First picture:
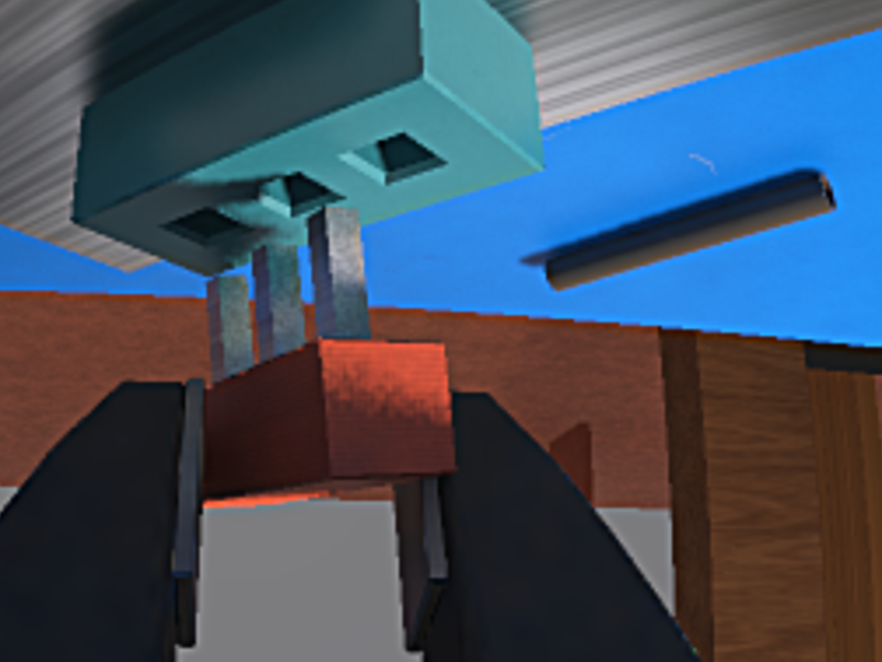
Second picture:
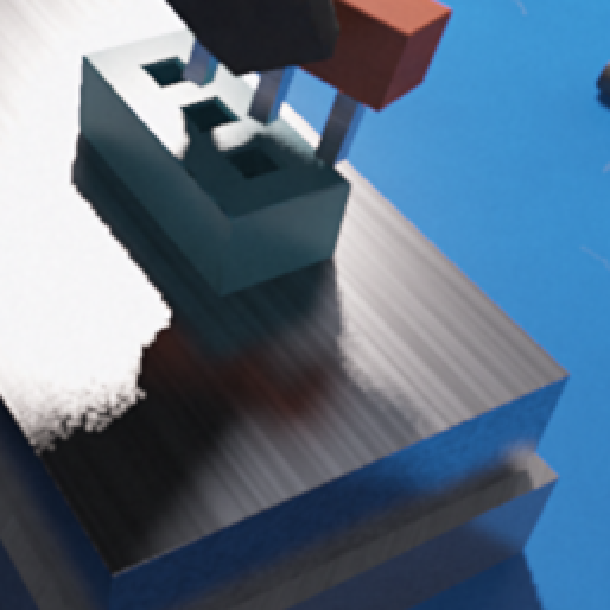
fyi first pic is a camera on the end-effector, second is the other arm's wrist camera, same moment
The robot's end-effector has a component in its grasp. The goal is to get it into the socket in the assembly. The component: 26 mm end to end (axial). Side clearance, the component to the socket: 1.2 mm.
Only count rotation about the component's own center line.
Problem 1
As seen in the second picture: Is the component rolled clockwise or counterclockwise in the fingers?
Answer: clockwise
